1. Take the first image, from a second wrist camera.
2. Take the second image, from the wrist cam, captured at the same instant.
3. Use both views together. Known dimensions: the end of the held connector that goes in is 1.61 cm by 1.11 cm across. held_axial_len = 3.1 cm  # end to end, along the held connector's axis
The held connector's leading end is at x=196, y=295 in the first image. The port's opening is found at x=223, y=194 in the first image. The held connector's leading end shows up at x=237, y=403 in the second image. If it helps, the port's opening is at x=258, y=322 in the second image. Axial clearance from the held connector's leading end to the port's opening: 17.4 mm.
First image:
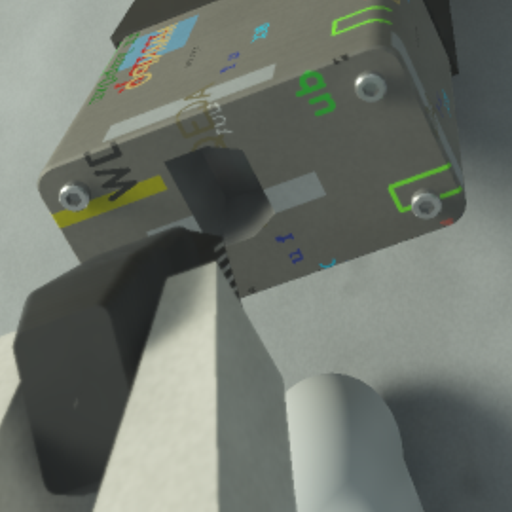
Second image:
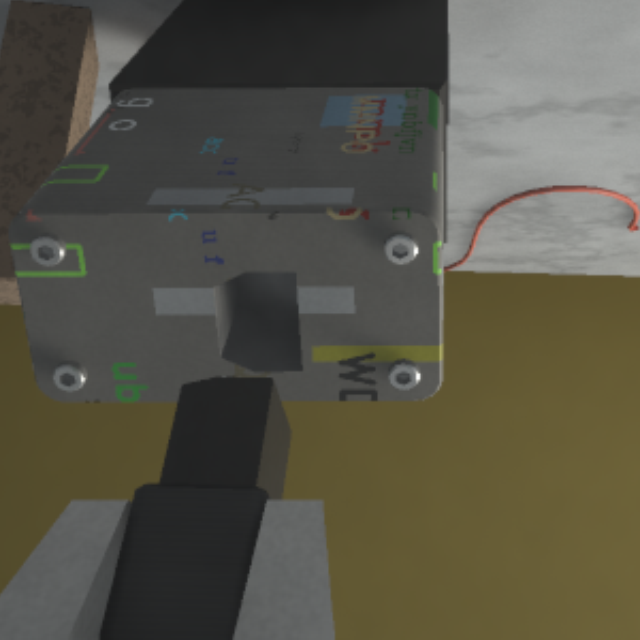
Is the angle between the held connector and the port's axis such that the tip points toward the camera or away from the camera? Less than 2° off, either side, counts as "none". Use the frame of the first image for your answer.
away

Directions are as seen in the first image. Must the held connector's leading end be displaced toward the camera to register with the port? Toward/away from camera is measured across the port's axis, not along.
yes

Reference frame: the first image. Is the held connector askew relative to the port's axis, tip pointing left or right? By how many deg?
right, 15°

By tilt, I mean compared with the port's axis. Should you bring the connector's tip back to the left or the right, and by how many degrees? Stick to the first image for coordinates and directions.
The left, 15°
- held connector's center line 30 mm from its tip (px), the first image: x=83, y=392
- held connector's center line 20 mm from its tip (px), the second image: x=202, y=595
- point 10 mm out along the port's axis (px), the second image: x=242, y=372
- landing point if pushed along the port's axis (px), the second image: x=264, y=312
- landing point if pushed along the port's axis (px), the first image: x=221, y=205

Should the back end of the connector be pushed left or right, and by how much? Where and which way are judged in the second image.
Left, 6°

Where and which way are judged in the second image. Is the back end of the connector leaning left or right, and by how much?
Right, 6°
